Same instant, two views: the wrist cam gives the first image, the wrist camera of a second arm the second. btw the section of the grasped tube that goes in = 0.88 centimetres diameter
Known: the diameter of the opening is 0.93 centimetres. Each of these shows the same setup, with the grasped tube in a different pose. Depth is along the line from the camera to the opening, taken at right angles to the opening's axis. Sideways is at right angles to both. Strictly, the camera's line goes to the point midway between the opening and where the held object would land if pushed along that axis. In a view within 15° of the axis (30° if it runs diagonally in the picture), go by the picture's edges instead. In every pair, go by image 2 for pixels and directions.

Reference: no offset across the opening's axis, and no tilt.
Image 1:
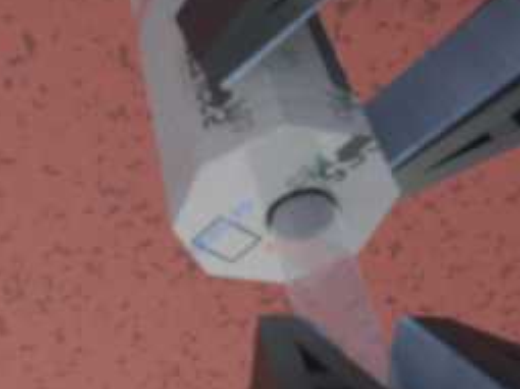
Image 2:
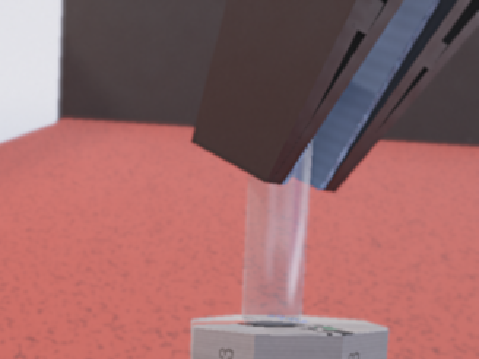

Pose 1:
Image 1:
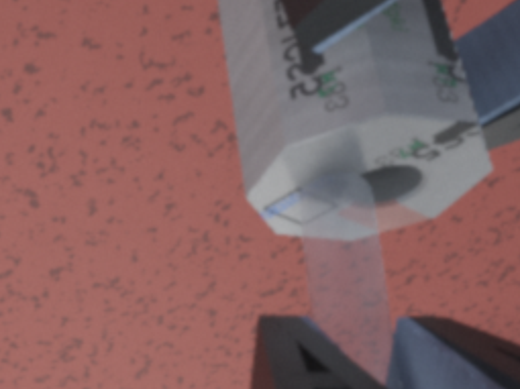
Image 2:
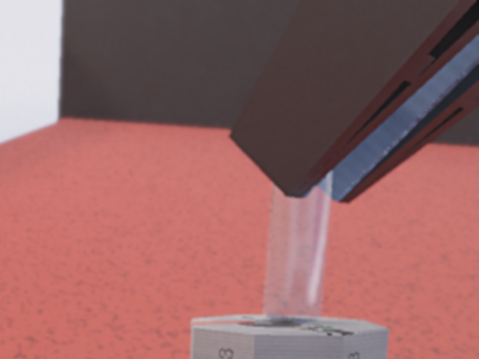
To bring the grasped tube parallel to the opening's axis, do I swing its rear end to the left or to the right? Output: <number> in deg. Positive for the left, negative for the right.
1
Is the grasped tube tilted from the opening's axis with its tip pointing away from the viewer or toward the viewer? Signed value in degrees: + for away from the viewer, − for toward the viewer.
-3
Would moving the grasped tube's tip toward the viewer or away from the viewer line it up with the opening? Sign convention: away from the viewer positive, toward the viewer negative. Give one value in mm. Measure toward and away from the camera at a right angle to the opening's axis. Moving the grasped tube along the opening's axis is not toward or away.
-5.9
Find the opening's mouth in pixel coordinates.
(270, 324)
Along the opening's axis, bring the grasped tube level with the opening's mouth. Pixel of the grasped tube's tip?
(290, 321)

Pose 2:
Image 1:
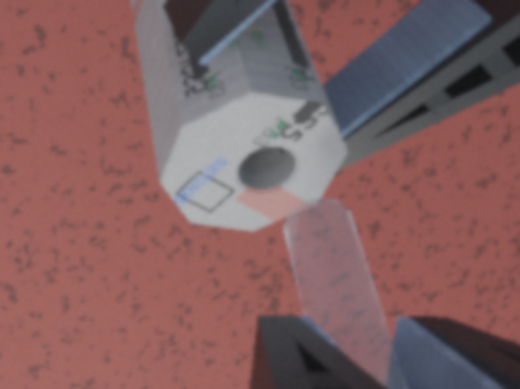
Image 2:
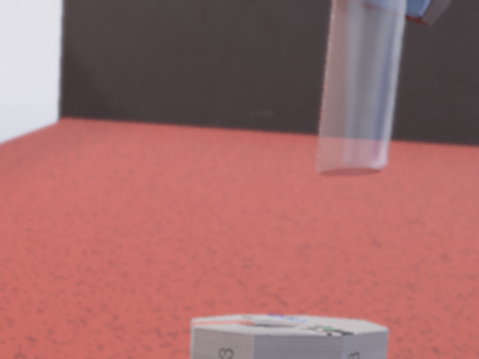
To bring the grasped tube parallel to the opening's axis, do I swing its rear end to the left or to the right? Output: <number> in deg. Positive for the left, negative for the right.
2
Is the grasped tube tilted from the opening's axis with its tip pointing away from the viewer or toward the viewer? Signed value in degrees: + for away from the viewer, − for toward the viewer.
-2
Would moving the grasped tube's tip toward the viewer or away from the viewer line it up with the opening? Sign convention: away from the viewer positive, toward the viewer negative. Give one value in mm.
4.3
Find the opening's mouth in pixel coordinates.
(270, 324)
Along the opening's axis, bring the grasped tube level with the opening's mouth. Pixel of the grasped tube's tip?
(338, 328)

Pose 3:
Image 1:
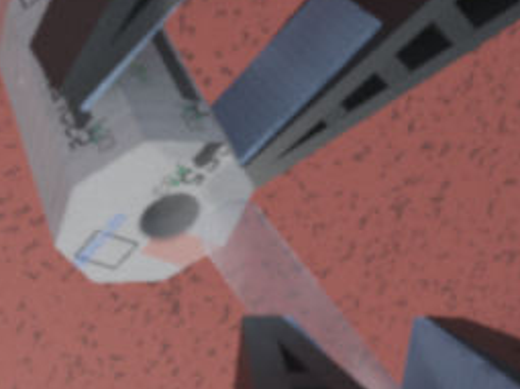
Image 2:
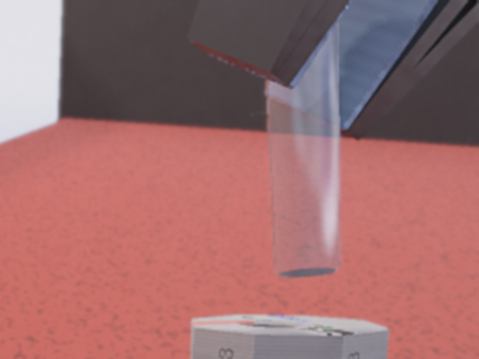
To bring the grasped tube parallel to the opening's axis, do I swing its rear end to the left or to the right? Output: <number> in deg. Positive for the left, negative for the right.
-5
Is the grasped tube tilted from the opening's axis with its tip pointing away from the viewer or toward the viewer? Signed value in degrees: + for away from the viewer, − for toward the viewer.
8
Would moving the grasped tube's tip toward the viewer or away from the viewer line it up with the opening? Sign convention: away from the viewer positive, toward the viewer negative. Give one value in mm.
6.5
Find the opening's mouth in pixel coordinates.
(270, 324)
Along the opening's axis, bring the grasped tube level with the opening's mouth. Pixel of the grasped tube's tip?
(303, 329)

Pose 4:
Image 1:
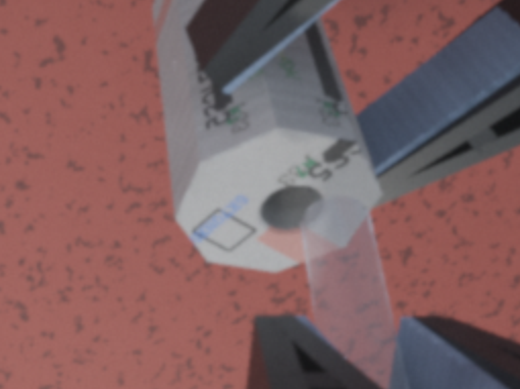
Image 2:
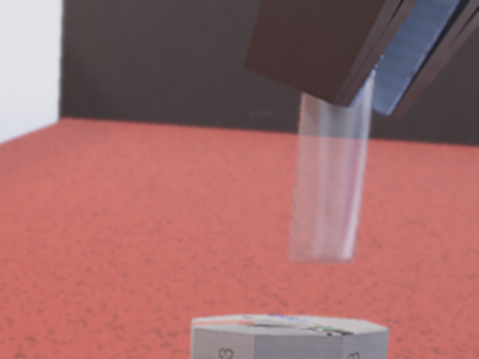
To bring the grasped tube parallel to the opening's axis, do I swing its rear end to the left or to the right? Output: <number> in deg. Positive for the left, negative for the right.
2
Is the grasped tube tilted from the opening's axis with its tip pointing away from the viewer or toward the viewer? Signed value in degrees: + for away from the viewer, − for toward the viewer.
-4
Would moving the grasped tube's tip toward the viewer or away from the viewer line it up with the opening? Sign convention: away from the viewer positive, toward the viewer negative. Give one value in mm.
5.2
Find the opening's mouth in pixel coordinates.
(270, 324)
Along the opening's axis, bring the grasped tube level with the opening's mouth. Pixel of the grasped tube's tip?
(316, 328)
